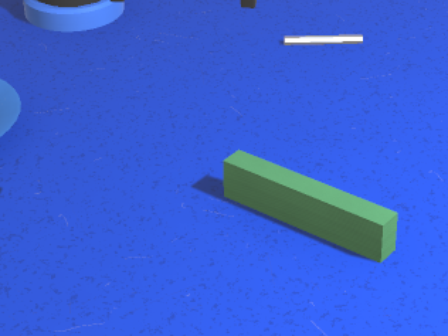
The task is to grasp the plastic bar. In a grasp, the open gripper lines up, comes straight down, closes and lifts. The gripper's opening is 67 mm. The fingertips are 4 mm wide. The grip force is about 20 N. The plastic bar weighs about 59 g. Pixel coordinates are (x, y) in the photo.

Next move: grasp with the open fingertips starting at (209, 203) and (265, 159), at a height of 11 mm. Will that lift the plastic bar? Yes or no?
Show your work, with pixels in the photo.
Way in: clear.
The fingers overlap it by 18 mm from their tips.
Width at the pads: 17 mm
Once gripped, the pads press on it head-on.
Weight: about 59 g
Center of mass: (306, 204), 57 mm horizontally from the middle of where it's gripped
The pads can hold that.
Answer: Yes
